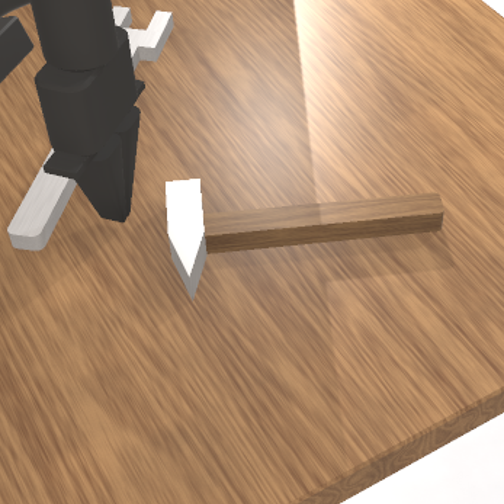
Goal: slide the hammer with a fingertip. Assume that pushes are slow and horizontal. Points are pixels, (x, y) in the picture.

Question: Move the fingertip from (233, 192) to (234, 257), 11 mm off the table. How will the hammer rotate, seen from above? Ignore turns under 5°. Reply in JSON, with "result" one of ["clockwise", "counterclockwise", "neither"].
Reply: {"result": "clockwise"}

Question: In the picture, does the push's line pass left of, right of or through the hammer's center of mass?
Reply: Right of it

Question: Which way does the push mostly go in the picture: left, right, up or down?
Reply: down
